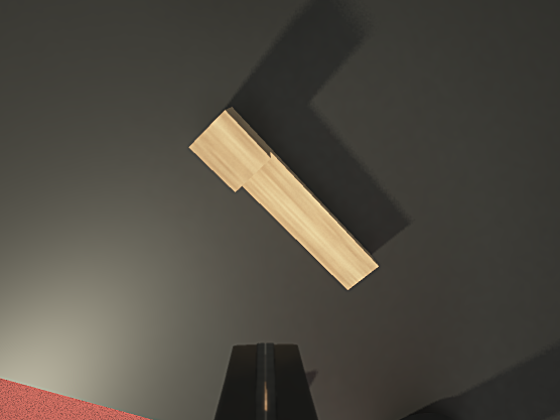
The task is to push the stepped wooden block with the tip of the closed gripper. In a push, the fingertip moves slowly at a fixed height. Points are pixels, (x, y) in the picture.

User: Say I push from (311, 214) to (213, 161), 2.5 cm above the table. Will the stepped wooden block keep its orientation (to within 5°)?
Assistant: Yes.
